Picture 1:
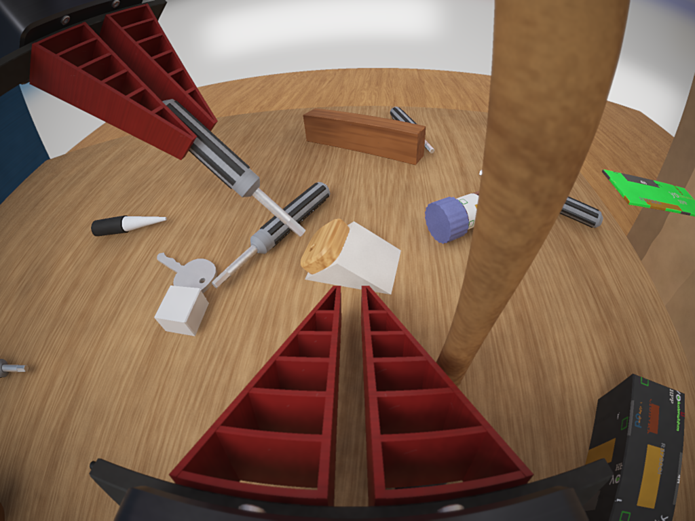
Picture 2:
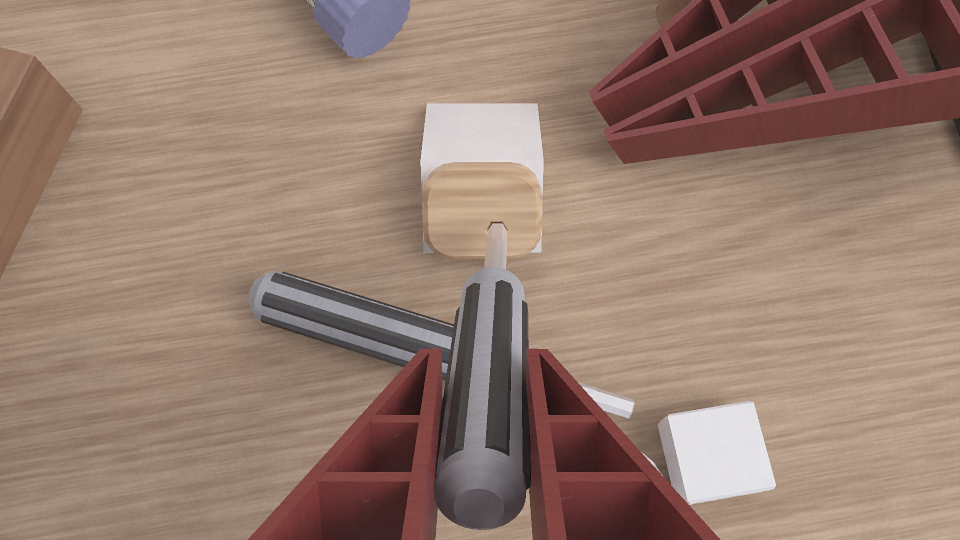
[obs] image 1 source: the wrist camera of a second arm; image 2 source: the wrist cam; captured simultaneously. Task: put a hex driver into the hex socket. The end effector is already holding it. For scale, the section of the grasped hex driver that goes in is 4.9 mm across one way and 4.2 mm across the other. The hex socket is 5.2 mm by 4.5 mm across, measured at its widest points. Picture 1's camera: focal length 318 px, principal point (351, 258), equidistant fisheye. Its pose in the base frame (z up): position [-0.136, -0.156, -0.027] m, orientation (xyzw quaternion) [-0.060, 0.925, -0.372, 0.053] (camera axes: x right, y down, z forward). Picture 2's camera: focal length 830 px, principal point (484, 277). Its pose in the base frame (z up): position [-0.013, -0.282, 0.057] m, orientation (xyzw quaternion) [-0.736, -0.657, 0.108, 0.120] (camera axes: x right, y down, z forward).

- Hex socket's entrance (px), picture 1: (312, 247)
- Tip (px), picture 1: (302, 233)
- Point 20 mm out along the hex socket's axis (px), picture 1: (284, 222)
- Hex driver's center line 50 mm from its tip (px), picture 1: (229, 167)
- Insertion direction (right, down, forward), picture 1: [0.67, 0.62, 0.40]
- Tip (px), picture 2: (497, 231)
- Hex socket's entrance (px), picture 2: (496, 230)
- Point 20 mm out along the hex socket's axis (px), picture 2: (497, 258)
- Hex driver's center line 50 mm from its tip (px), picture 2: (490, 329)
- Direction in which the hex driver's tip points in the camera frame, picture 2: [0.04, -0.43, 0.90]
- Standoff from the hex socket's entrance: 9 mm
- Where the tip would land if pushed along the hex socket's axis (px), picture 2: (497, 219)
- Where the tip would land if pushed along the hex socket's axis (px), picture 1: (315, 245)

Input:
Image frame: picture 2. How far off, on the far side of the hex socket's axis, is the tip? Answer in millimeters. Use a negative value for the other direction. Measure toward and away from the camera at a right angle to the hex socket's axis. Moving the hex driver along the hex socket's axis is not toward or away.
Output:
-3

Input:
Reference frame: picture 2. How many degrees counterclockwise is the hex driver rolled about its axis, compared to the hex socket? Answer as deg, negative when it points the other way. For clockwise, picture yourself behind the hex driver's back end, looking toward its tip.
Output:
0

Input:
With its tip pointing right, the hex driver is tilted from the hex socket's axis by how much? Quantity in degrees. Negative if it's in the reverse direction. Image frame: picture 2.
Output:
2

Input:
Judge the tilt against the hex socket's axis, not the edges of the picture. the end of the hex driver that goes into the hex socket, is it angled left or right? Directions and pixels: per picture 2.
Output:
right

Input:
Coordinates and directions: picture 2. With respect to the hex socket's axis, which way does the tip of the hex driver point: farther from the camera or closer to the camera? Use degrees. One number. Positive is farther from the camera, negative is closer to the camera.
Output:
-3

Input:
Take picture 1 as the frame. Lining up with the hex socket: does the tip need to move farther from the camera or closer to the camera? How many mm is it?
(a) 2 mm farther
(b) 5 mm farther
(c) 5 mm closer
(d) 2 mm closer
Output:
a

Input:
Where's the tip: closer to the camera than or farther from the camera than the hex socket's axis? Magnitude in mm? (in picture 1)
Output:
Closer, 2 mm
